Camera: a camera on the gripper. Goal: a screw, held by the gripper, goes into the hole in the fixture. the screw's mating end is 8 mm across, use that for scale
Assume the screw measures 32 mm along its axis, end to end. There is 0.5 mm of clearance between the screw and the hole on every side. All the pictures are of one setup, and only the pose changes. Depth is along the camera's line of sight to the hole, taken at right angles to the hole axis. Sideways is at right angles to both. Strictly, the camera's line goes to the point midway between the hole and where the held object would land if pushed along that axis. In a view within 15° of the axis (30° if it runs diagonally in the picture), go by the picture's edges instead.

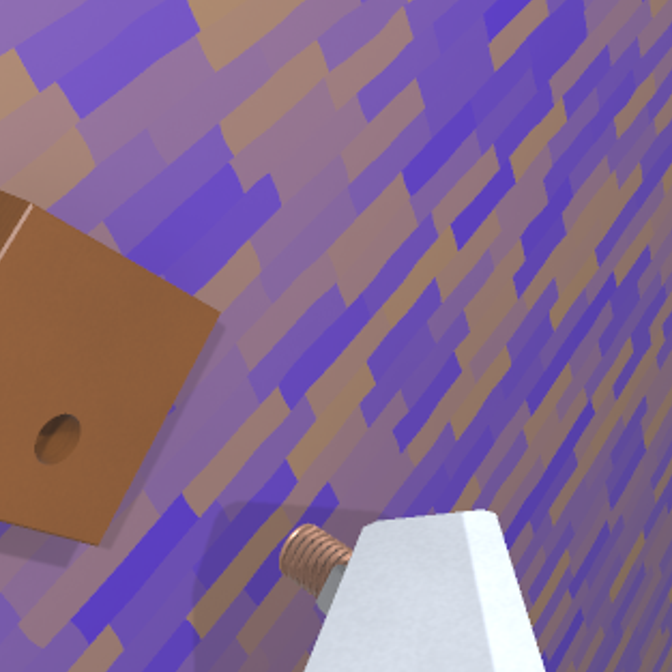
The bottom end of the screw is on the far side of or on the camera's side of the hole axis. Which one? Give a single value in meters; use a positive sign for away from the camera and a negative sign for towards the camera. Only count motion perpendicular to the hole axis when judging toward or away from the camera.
+0.0012
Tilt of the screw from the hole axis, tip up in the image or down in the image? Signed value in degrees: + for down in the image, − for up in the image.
-2.8

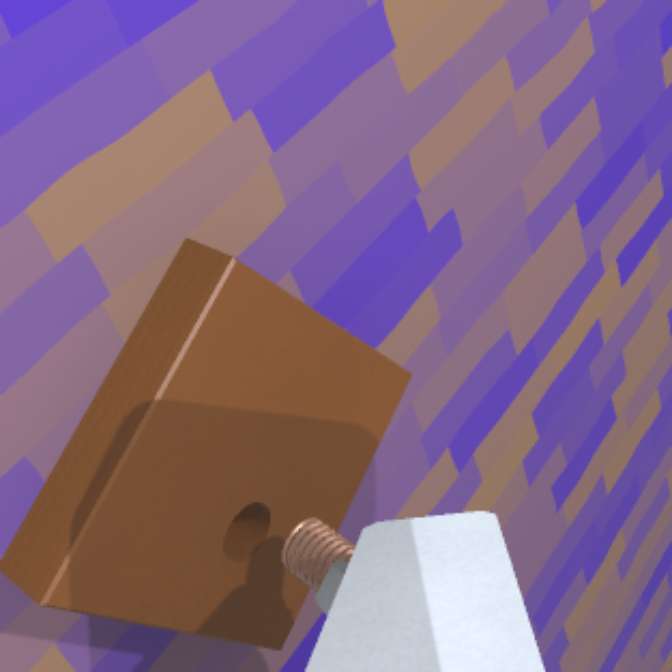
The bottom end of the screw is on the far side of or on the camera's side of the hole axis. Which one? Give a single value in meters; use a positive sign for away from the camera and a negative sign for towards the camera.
+0.0032
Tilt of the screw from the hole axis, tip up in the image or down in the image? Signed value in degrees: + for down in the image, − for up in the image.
-3.7

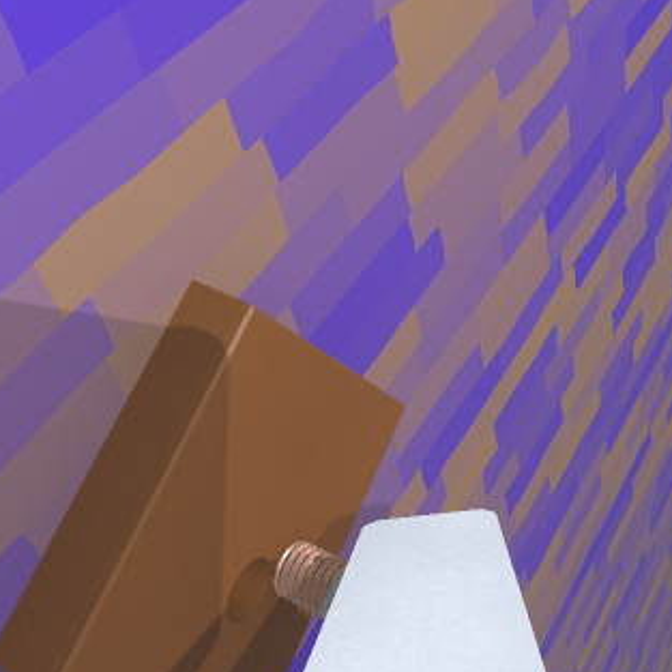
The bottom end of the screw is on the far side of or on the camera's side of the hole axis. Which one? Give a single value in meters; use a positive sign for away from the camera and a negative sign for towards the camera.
+0.0064
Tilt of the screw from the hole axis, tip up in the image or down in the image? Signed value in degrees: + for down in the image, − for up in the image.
+2.5

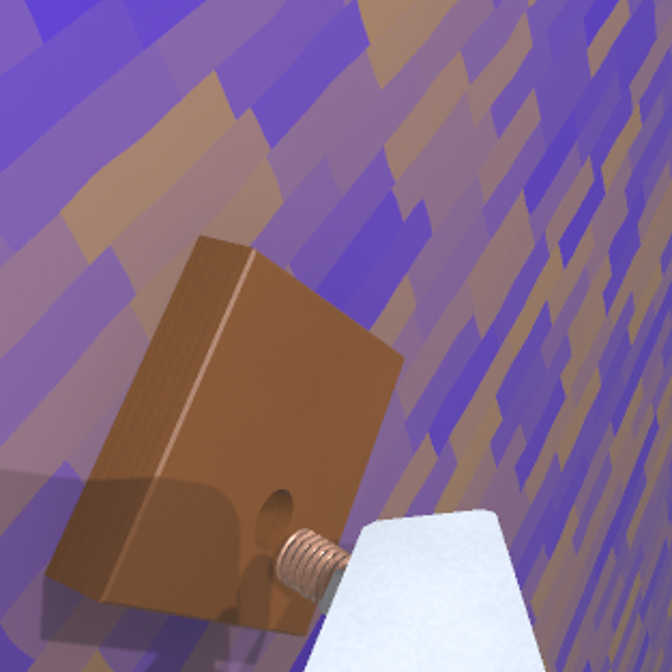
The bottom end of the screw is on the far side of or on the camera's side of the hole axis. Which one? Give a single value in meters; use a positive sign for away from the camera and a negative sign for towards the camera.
-0.0022
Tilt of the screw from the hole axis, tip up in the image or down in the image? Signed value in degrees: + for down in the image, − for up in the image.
-6.9

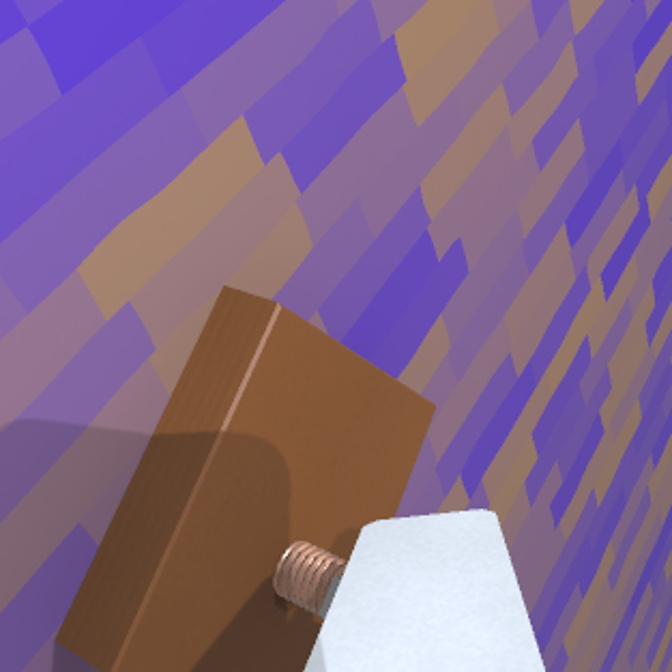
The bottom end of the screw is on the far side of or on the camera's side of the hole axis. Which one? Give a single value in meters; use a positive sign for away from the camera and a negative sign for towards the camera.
-0.0027
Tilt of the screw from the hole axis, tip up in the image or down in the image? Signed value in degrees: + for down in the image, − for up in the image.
0.0

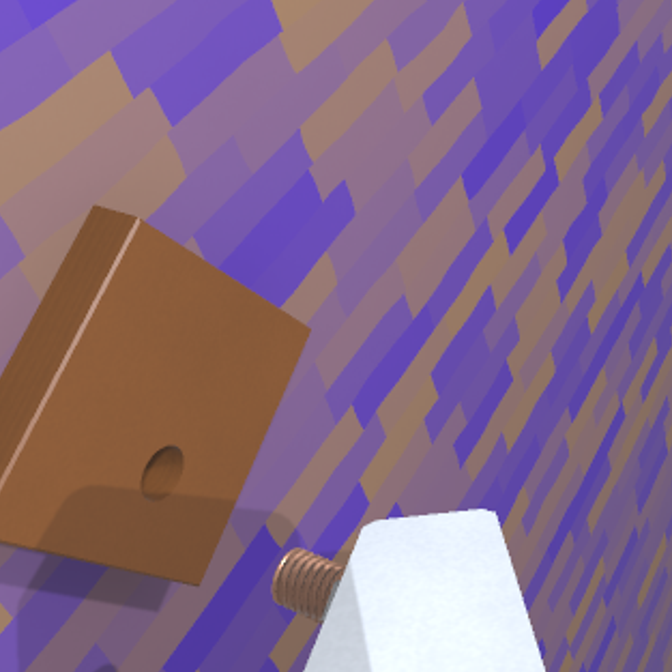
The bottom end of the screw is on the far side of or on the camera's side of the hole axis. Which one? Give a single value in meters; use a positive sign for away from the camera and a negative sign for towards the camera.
-0.0002
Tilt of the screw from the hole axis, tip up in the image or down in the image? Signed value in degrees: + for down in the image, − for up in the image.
+2.7

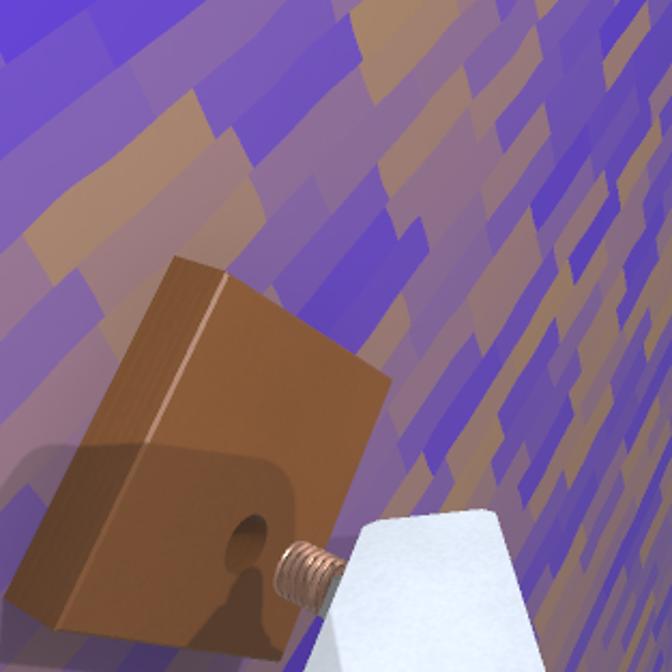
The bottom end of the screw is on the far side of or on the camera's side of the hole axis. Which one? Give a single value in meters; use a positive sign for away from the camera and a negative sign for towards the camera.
0.0000
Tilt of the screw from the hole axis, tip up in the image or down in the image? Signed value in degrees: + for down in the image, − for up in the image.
0.0
